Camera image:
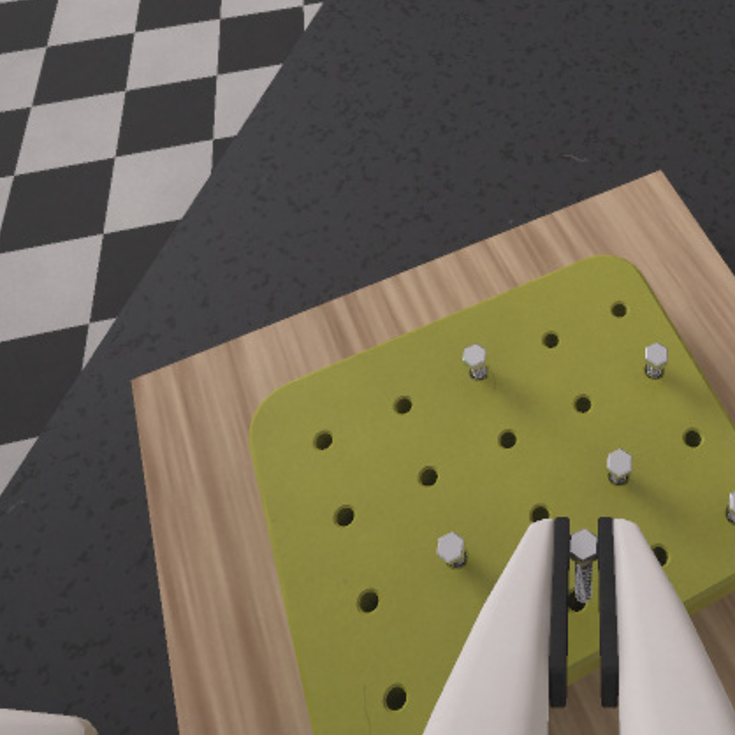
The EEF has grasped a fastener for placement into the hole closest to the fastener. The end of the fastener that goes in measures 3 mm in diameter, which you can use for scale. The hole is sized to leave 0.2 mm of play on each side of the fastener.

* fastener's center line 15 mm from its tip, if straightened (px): [582, 576]
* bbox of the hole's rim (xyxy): [567, 590, 586, 611]
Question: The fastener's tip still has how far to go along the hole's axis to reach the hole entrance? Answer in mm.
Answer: Hard to tell from nearly end-on: probably 0 to 9 mm. A look from the side would help.
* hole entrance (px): [576, 600]
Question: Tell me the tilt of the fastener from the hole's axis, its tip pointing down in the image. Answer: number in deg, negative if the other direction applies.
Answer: 8
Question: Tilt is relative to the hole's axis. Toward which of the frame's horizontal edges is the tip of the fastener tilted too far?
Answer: Toward the bottom edge
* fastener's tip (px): [583, 594]
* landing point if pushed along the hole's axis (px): [583, 597]
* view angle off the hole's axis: 9°
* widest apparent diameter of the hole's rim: 21 px
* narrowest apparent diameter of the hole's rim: 19 px
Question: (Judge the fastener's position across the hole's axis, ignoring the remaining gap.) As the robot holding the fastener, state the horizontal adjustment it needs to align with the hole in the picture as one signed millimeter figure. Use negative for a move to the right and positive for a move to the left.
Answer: +1 mm
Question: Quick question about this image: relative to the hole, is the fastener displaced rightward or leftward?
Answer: It's displaced rightward.
